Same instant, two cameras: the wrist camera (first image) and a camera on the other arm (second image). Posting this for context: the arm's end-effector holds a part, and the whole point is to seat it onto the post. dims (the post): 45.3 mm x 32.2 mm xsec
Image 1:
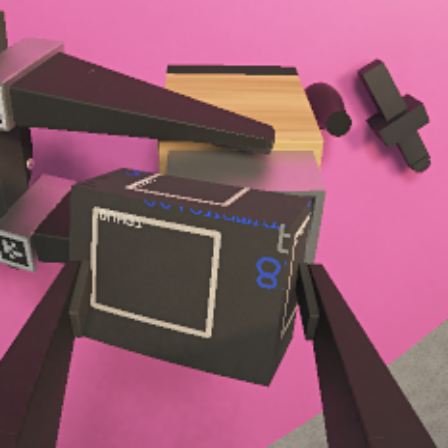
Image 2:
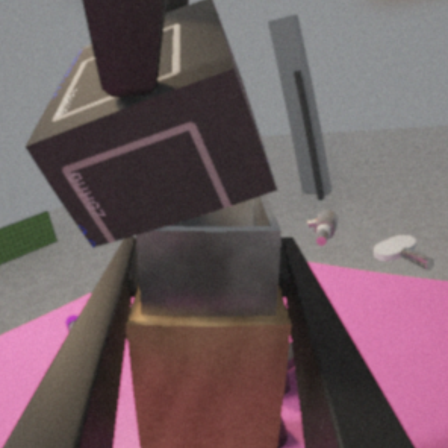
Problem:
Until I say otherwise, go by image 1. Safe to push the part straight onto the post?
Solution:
No. Tilt the part's back end 18.9° right and 23.1° away from the camera, pivoting on its leading end. Shift the part 10 mm right and 8 mm away from the camera. Then push it straight on.
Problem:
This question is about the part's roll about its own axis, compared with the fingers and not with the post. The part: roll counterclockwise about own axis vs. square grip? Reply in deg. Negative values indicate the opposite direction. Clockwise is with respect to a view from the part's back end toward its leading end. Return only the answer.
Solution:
-4.0
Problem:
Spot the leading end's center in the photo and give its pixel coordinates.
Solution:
(206, 252)
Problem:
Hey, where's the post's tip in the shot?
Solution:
(243, 236)
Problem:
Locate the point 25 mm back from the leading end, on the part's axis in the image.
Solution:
(168, 285)
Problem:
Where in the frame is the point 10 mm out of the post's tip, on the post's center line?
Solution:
(245, 258)
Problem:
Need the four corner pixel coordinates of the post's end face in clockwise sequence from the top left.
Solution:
(164, 189), (326, 190), (312, 275), (166, 275)
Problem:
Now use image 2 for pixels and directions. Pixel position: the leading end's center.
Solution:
(180, 151)
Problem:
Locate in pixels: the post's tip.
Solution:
(209, 200)
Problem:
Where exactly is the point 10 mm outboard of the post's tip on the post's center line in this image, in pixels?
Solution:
(209, 163)
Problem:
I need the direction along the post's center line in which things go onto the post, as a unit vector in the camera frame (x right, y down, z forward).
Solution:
[0.00, 0.99, 0.13]
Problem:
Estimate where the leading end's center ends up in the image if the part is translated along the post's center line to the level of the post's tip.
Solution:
(181, 213)
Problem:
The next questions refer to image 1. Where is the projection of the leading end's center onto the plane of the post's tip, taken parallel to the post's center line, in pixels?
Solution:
(206, 217)
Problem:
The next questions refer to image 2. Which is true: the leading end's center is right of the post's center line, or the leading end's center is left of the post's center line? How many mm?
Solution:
left, 7 mm
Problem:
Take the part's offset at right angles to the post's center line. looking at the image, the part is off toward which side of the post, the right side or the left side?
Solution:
the left side
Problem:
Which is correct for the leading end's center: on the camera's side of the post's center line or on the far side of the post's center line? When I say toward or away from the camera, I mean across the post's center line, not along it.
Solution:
camera's side
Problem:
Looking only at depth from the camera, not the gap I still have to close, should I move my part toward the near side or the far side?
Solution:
Toward the far side.
